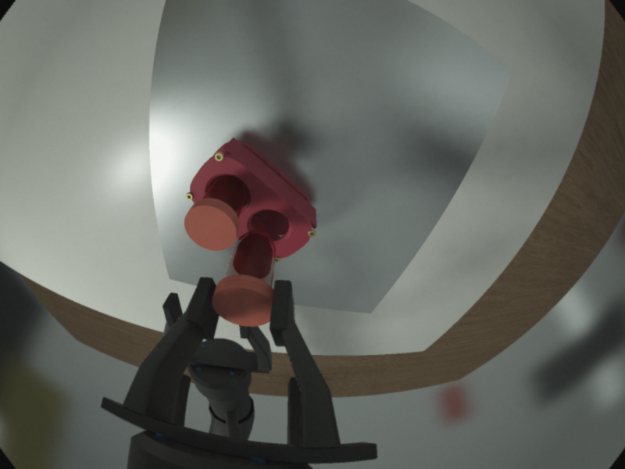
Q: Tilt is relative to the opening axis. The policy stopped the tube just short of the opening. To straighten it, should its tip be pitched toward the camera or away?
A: Its tip should be pitched toward the camera.
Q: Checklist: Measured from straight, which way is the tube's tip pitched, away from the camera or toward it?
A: The tip is pitched 4° away from the camera.
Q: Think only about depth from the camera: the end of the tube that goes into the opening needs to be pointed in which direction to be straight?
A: Toward the camera
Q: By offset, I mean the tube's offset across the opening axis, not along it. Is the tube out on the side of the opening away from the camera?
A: No
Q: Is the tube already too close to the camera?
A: Yes
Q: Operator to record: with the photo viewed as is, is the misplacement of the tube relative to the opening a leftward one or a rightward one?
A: Leftward
